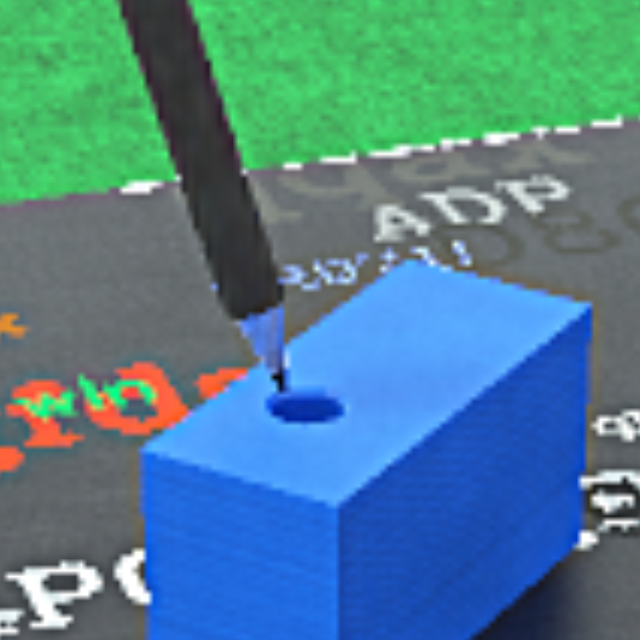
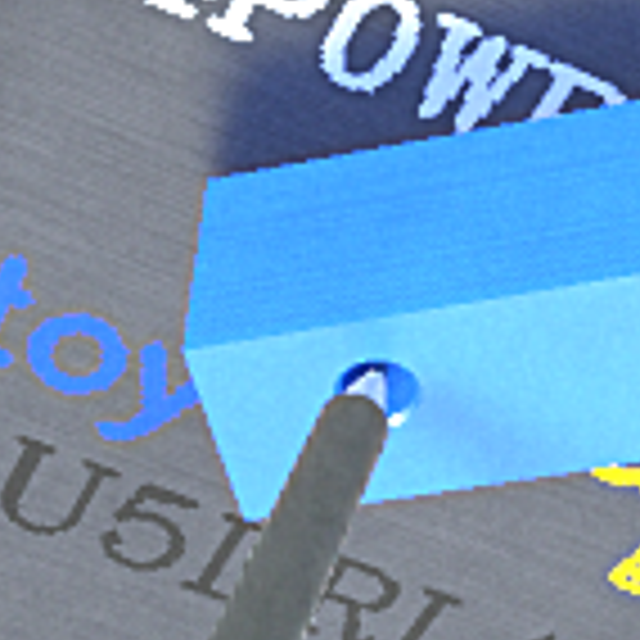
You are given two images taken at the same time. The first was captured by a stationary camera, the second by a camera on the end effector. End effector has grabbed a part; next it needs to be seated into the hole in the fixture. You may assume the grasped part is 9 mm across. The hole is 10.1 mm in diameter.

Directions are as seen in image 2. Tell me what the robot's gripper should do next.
Tilt the part's back end 13.1 deg right and 9.8 deg farther from the camera, pivoting on its leading end. Shift the part 5.0 mm farther from the camera. Then slide it straight in.
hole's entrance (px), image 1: [307, 404]
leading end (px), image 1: [284, 390]
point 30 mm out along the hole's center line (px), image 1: [305, 197]
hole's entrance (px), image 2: [377, 394]
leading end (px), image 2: [380, 366]
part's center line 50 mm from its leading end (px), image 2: [272, 603]
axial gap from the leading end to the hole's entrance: 0.3 mm
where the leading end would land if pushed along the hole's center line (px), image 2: [380, 364]
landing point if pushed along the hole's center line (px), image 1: [284, 392]
